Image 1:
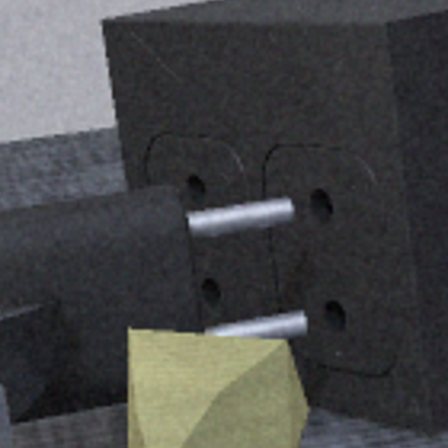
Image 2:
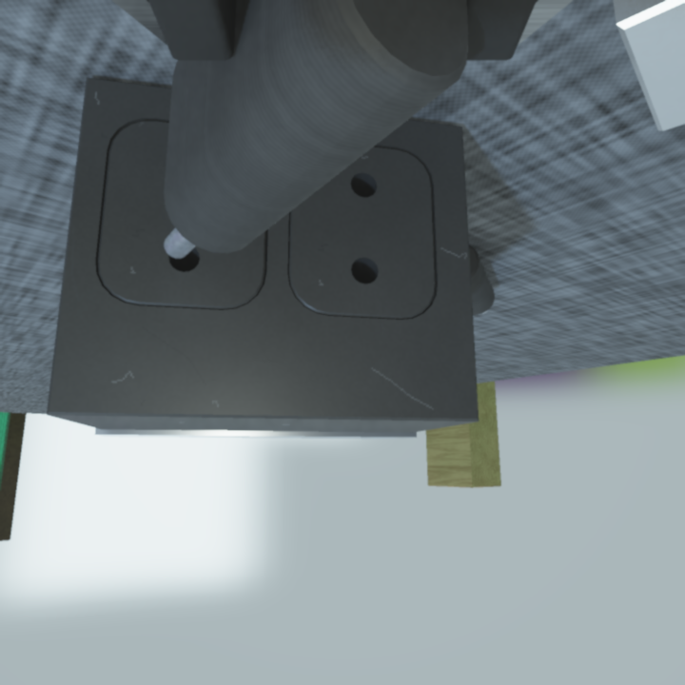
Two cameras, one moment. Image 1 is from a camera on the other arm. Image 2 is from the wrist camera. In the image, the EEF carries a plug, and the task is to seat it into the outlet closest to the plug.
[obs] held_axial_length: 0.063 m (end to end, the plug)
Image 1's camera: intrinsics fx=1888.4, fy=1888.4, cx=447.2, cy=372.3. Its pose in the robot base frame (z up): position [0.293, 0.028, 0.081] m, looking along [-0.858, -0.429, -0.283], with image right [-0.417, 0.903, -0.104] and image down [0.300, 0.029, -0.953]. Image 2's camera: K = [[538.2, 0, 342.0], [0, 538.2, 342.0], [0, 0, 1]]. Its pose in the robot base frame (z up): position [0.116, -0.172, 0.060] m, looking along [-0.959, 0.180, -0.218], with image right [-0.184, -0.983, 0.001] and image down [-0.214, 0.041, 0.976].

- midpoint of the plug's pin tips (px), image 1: (299, 267)
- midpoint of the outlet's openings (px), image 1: (328, 261)
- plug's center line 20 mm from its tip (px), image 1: (179, 288)
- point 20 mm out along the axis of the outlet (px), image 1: (231, 290)
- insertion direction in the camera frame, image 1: [0.73, -0.27, 0.63]
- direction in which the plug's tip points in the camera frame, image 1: [0.93, -0.19, 0.32]
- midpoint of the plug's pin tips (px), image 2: (179, 197)
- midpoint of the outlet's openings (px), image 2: (187, 211)
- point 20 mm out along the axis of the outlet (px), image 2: (178, 154)
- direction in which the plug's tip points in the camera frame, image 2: [-0.55, 0.17, 0.81]
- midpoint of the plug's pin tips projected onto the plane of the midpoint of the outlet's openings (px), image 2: (182, 214)
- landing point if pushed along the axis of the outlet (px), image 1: (331, 257)

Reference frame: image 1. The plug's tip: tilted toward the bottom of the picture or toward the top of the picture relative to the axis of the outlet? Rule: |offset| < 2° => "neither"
down

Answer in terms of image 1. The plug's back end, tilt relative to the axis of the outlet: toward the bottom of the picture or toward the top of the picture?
up

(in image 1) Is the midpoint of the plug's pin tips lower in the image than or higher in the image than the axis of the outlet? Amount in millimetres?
0 mm

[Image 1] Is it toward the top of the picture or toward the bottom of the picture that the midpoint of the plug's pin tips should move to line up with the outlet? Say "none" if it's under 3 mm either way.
none

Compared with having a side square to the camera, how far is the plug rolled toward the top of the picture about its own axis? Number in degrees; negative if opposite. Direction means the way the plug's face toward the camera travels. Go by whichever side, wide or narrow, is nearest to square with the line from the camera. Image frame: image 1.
-12.9

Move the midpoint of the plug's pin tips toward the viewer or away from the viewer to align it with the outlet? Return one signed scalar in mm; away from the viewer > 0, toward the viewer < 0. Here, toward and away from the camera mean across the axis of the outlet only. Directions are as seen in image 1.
1

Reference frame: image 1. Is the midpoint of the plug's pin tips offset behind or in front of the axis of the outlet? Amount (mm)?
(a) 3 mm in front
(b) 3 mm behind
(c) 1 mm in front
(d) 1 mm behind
c

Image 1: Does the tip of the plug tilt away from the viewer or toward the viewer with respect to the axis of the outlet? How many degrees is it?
21.1° toward

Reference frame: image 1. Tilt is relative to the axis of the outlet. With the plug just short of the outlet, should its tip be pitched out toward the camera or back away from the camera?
Back away from the camera

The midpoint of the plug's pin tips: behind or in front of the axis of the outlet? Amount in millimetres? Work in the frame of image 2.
1 mm in front
